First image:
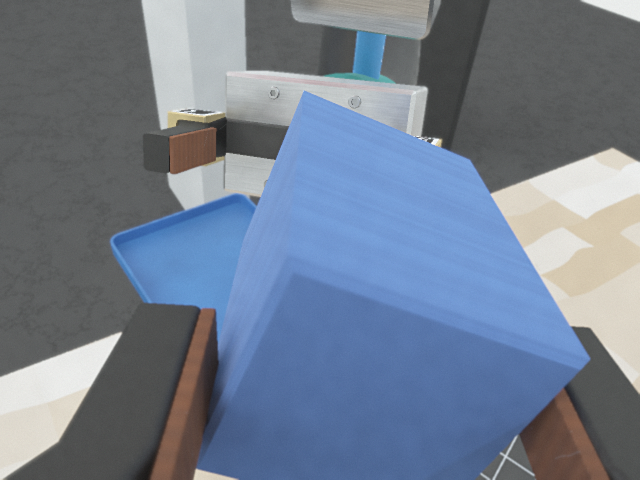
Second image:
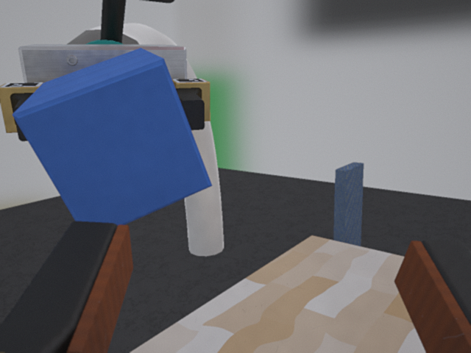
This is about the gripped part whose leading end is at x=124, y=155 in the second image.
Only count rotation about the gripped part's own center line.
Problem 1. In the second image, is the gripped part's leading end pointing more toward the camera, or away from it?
Toward

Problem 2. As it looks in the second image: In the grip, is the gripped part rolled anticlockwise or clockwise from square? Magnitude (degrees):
Anticlockwise, 19°

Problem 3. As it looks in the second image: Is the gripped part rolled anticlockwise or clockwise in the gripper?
Anticlockwise

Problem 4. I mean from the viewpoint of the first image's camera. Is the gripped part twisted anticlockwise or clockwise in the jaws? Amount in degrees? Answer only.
Clockwise, 19°

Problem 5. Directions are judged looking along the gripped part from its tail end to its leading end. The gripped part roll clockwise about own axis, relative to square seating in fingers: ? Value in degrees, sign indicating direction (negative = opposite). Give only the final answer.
19
